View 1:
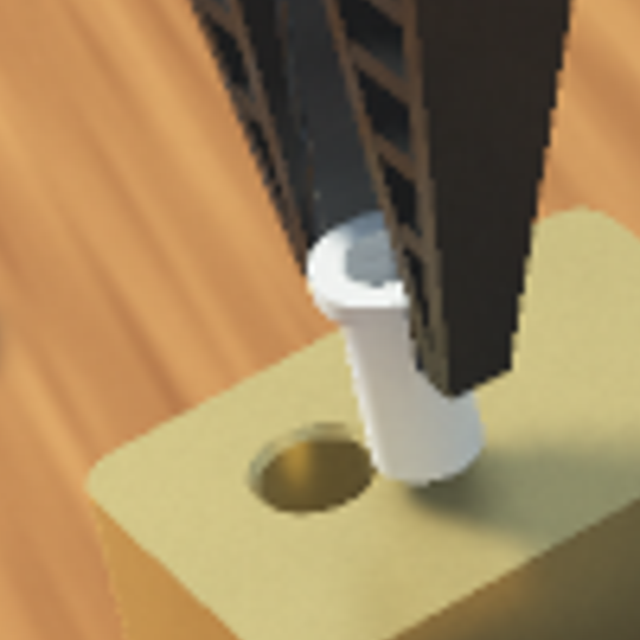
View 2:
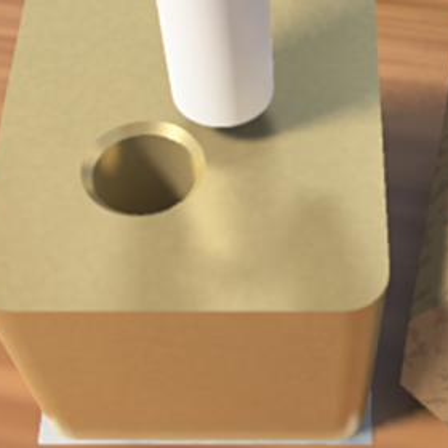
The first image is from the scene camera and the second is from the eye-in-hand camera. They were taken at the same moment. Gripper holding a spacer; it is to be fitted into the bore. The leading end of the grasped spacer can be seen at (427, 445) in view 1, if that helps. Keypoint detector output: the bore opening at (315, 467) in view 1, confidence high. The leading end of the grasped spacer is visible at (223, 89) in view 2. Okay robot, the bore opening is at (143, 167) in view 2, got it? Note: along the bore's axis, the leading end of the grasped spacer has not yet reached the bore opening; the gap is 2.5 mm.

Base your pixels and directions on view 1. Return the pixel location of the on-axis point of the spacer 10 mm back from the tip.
(404, 340)
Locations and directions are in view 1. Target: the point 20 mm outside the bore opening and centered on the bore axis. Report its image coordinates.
(266, 258)
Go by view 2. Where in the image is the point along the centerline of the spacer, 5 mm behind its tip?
(218, 39)
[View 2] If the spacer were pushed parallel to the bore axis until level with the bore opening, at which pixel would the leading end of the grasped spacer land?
(225, 112)
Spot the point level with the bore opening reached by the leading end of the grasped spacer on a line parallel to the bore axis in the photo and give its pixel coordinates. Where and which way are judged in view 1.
(433, 471)
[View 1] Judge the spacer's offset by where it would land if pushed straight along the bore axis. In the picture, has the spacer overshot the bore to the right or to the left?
It has overshot to the right.
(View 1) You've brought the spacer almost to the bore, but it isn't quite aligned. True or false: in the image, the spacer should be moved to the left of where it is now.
True
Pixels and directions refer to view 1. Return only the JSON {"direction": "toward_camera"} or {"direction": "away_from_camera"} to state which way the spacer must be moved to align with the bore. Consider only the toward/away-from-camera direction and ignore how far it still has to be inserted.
{"direction": "away_from_camera"}
